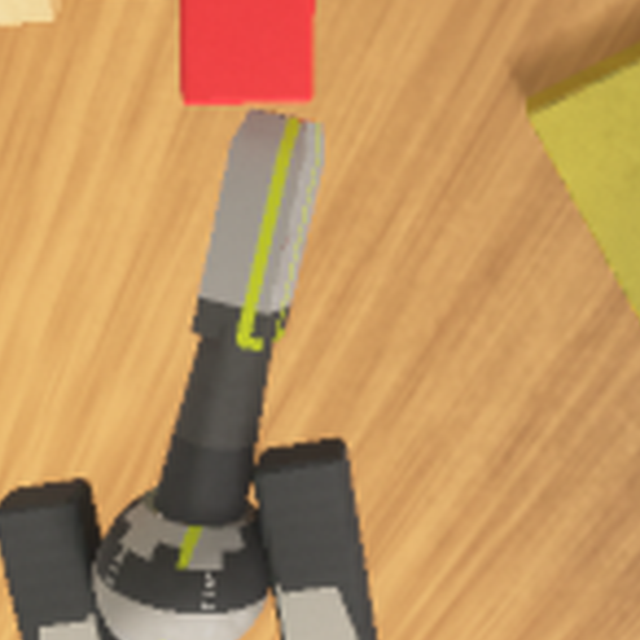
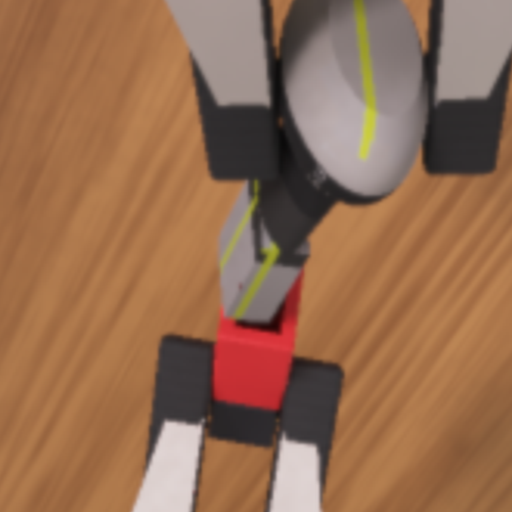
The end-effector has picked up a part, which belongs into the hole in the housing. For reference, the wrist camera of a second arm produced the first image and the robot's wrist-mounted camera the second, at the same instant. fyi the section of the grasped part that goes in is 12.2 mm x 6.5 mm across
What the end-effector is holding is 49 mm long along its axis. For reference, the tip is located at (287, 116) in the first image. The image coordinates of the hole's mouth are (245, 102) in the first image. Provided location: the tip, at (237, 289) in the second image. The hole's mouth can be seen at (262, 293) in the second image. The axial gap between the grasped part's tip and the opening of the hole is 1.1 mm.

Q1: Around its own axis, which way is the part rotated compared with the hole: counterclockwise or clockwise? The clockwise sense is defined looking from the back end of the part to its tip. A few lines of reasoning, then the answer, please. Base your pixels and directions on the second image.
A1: Across its tip, its midline runs from (221, 287) to (254, 292)
Matched to the hole, that would run from (221, 284) to (254, 295)
So it's rolled about 12° counterclockwise
So: counterclockwise
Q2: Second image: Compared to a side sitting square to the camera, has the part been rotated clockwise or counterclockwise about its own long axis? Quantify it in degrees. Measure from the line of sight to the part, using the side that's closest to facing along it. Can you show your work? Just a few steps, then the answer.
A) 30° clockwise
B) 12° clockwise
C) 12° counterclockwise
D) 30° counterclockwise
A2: Across its tip, its midline runs from (221, 287) to (254, 292)
Square to the camera, that would run from (222, 280) to (252, 299)
So it's rolled about 30° counterclockwise
So: D
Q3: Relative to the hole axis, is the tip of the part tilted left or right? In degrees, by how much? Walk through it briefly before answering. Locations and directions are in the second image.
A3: Tip at (237, 289)
30 mm back along its center line: (312, 155)
If it were straight, that would be at (256, 139)
The difference has a component of 58.1 px right
At about 8.43 px/mm, that's 58.1 / 8.43 = 6.9 mm
Its back end leans asin(6.9 / 30) = 13° that way, so its tip points left
So: 13° left
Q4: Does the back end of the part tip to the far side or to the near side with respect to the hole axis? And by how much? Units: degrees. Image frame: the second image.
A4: 0°
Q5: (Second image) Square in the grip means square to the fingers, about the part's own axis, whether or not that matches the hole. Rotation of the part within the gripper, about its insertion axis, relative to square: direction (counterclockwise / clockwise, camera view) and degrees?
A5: counterclockwise, 5°
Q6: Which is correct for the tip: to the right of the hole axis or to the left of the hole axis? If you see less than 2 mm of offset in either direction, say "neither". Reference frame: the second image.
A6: left
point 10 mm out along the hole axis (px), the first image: (246, 221)
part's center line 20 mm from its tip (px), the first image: (236, 342)
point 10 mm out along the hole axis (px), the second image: (269, 249)
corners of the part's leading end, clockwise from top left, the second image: (218, 258), (251, 263), (256, 321), (223, 317)
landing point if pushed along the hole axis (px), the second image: (237, 294)
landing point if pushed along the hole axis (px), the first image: (287, 102)
